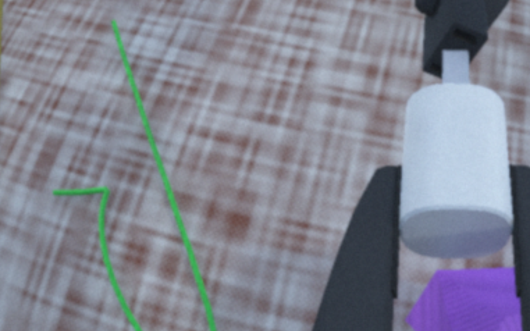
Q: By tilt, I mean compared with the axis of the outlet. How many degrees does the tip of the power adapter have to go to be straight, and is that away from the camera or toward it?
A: 6°, away from the camera
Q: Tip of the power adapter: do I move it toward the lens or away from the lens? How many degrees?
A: Away from the lens, 6°
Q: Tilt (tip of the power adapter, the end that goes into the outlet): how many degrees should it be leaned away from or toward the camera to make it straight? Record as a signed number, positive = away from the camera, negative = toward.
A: 6°
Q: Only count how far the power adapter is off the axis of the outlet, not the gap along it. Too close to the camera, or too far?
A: Too far.
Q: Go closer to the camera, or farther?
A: Closer.
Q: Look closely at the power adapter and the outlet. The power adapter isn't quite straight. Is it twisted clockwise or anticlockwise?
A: anticlockwise
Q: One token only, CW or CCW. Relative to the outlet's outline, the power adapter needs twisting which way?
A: CW
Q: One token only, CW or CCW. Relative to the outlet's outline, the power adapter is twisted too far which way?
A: CCW
